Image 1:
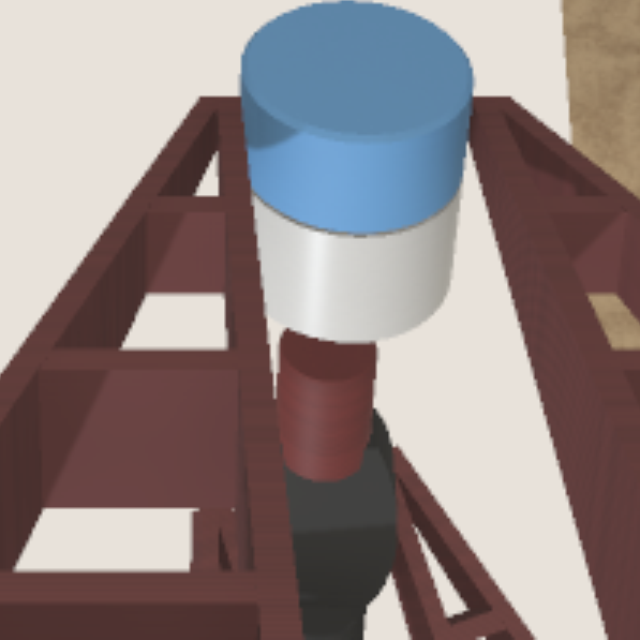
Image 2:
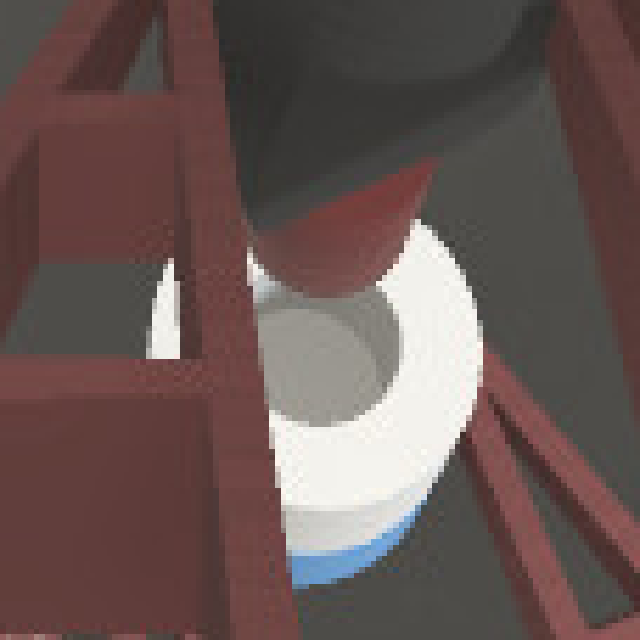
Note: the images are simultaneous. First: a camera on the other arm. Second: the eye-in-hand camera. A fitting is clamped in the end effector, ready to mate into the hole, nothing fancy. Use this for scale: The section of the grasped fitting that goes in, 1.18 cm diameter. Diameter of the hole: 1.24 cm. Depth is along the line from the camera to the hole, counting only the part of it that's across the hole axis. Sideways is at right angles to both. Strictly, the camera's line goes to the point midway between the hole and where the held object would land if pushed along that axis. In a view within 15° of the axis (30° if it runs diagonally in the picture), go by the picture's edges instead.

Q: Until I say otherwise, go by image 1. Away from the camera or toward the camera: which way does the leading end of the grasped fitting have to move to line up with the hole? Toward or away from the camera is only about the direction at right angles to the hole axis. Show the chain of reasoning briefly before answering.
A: Image 1: tip at x=328, y=345, hole at x=343, y=261
Image 2: tip at x=322, y=214, hole at x=316, y=339
Let g be the gap along the axis, d the offset away from image 1's camera, and s the offset to the right in image 1
s ≈ -1.0 mm
In image 1 it looks 9.9 mm out along the axis: 0.72 g - 0.69 d = 9.9
In image 2 it looks 8.0 mm out along the axis: 0.28 g + 0.63 d - 0.73 s = 8.0
Solving: g = 17.4 mm, d = 3.8 mm
Final answer: toward

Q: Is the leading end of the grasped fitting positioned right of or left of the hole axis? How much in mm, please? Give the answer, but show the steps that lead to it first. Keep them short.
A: Tip at x=328, y=345, hole at x=343, y=261
Gap along the axis ≈ 17.2 mm
Pushed straight in, it lands at x=335, y=237
Its miss has a component of 9.2 px left
Scale that way ≈ 8.9 px/mm
Offset = 9.2 / 8.9 = 1.0 mm
Final answer: left, 1.0 mm

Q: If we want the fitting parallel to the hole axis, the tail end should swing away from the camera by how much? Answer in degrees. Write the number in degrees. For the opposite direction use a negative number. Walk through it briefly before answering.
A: Tip at x=328, y=345
50 mm back along its center line: x=310, y=610
If it were straight, that would be at x=310, y=610
The difference has a component of 0.0 px toward the camera
At about 6.58 px/mm, that's 0.0 / 6.58 = 0.0 mm
Its tail end leans asin(0.0 / 50) = 0° that way
Final answer: 0
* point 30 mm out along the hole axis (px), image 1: x=330, y=445
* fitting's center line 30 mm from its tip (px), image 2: x=368, y=57
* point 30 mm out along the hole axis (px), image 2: x=358, y=211
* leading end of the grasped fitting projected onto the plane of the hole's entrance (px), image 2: x=301, y=287

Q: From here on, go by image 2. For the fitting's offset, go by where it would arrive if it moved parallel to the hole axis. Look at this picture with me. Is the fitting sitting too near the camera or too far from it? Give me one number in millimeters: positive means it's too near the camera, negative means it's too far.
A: -3.3 mm

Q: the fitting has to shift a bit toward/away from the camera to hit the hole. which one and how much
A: toward, 3.3 mm
